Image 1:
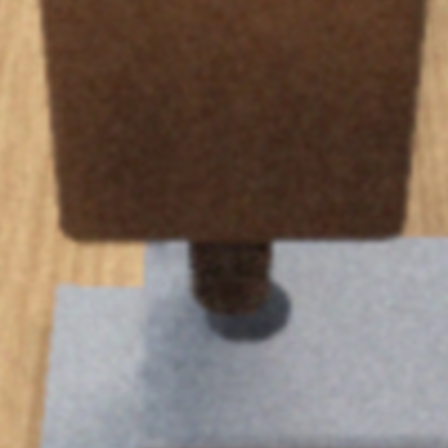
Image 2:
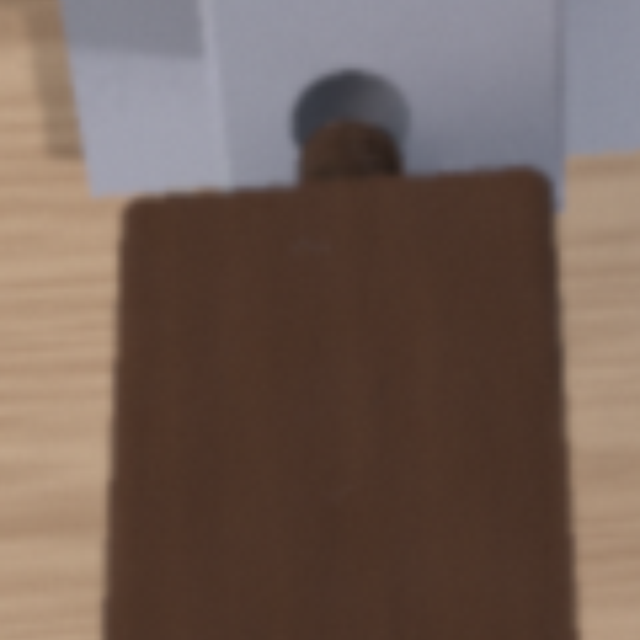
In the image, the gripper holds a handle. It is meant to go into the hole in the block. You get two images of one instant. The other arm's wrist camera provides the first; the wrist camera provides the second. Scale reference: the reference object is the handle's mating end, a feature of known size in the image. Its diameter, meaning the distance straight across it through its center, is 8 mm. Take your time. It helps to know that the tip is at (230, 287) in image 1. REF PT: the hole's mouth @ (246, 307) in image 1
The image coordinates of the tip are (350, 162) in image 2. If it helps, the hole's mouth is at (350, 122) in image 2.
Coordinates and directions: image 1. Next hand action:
Tilt the handle's back end 3° towards the camera, pivoting on its tip. Shift the handle 2 mm right. Then slide it straight in.
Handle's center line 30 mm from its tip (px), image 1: (231, 40)
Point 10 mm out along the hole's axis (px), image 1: (247, 241)
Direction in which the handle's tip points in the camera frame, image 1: [-0.05, 0.62, 0.78]
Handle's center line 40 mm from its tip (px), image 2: (354, 546)
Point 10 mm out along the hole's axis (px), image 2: (358, 205)
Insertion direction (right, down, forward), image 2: [-0.05, -0.74, 0.67]
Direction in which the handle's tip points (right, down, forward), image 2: [0.00, -0.75, 0.67]
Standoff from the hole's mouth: 3 mm
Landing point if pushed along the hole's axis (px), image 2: (348, 140)
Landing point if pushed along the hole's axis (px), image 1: (230, 305)
